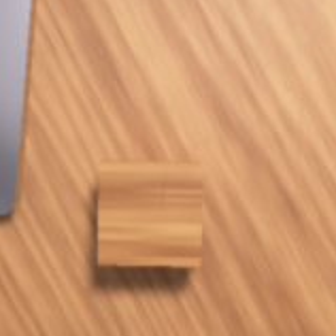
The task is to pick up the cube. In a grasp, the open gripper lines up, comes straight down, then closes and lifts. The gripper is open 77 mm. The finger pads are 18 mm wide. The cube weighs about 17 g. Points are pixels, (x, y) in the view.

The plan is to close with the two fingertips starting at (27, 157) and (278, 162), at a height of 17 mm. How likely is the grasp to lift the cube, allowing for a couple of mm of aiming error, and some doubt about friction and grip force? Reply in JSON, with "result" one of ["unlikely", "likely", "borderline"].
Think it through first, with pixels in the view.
Way in: clear.
The fingers overlap it by 14 mm from their tips.
Width at the pads: 29 mm
Once gripped, the pads press on it head-on.
Weight: about 17 g
Center of mass: (151, 210), 13 mm horizontally from the middle of where it's gripped
The pads can hold that.
Answer: {"result": "likely"}
